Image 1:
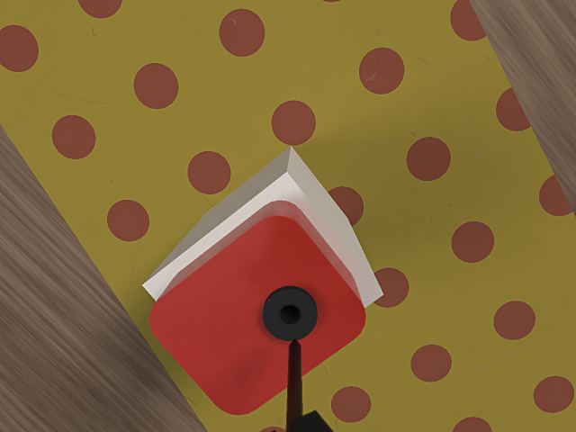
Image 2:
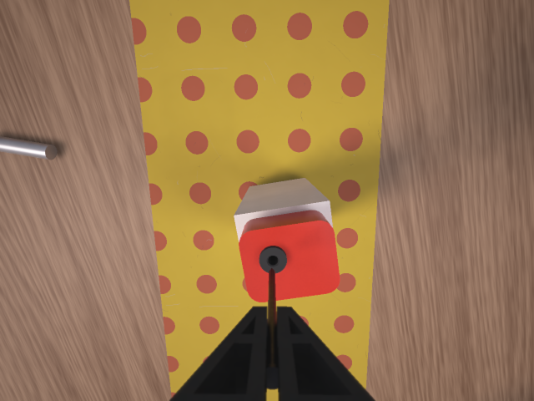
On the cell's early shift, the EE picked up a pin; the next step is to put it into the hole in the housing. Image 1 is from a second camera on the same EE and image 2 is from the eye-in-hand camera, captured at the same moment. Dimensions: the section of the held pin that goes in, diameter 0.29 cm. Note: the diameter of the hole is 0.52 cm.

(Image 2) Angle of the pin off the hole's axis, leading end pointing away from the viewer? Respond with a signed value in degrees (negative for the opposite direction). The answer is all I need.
0
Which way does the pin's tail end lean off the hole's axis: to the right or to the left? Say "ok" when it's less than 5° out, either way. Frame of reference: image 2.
ok
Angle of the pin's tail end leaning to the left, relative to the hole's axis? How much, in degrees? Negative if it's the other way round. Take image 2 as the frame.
0
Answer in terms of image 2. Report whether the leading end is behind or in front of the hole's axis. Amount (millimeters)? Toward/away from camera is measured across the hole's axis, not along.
1.6 mm in front
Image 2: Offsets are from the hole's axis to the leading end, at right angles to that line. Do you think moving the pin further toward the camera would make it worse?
Yes
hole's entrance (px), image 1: (290, 315)
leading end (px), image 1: (295, 339)
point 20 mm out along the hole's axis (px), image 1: (289, 350)
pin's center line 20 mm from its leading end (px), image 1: (294, 382)
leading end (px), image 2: (271, 268)
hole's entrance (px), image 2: (273, 260)
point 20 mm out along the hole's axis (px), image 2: (273, 280)
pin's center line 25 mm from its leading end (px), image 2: (272, 298)
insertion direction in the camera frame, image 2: [0.02, -0.20, 0.98]
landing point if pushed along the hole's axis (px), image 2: (271, 257)
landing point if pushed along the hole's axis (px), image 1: (295, 319)
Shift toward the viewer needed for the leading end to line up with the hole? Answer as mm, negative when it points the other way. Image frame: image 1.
1.1
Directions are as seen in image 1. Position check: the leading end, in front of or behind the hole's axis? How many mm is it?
1.1 mm behind
